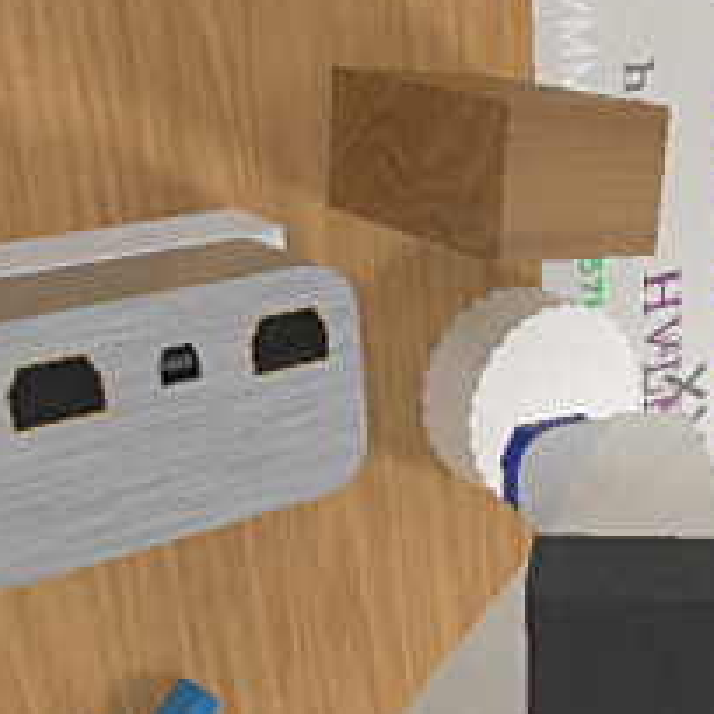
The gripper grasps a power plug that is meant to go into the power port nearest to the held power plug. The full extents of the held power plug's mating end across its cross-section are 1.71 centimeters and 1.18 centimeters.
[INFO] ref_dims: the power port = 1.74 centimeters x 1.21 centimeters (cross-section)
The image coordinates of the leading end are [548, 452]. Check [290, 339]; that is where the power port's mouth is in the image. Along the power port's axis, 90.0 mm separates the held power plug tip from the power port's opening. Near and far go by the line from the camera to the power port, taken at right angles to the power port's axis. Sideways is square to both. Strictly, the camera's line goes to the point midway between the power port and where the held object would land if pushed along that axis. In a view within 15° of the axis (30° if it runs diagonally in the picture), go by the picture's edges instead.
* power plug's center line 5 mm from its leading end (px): [564, 463]
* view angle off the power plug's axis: 36 degrees
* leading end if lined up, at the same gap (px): [554, 471]
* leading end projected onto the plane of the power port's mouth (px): [284, 323]
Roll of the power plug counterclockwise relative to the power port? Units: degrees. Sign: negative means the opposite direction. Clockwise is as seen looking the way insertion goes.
-1
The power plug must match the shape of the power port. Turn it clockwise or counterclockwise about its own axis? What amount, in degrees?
counterclockwise, 1 degree
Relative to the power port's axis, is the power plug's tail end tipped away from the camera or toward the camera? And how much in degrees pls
toward, 7 degrees
